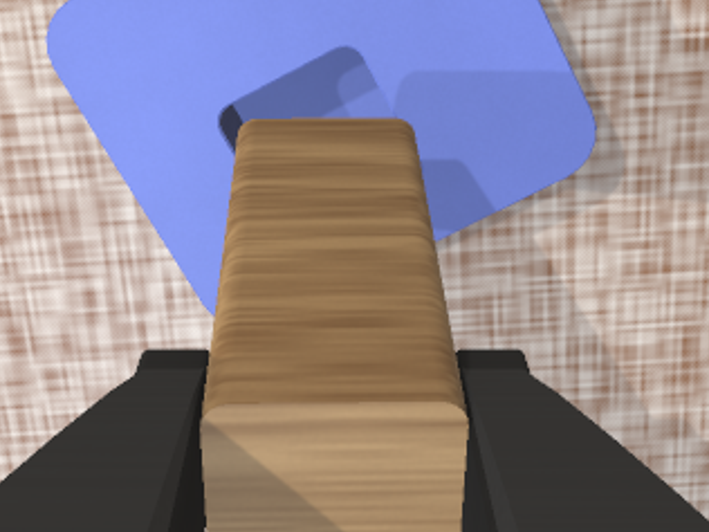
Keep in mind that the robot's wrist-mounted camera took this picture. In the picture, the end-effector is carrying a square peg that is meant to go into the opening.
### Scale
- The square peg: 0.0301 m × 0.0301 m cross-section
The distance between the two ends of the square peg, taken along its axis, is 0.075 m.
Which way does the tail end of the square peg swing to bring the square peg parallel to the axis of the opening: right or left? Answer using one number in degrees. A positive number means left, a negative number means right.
1
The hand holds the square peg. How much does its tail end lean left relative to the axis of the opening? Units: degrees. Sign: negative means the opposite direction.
-1
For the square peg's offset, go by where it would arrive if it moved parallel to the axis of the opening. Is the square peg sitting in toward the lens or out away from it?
out
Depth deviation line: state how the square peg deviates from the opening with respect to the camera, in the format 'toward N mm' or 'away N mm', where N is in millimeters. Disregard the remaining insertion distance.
away 2 mm
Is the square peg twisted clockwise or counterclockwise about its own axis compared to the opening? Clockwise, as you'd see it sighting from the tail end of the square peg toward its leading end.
Clockwise
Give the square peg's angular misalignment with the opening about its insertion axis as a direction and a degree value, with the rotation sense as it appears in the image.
clockwise 28 deg
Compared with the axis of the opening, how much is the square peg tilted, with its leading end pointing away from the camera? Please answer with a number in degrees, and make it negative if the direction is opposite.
-9
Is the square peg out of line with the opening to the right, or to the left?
right
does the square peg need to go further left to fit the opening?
yes
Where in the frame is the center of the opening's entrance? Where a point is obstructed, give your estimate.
(320, 146)
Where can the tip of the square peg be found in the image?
(326, 196)
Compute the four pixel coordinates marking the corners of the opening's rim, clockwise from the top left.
(212, 115), (353, 40), (426, 177), (289, 245)
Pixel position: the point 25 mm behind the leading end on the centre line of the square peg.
(328, 274)
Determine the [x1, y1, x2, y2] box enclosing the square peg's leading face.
[236, 117, 416, 270]
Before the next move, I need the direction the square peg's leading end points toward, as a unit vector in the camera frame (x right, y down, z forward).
[-0.03, -0.48, 0.88]
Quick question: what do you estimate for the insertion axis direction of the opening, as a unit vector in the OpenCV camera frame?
[-0.01, -0.34, 0.94]
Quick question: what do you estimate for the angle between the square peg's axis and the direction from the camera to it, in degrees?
29
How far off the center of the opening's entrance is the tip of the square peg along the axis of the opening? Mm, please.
23 mm
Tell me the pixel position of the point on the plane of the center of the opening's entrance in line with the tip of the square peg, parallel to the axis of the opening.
(327, 156)
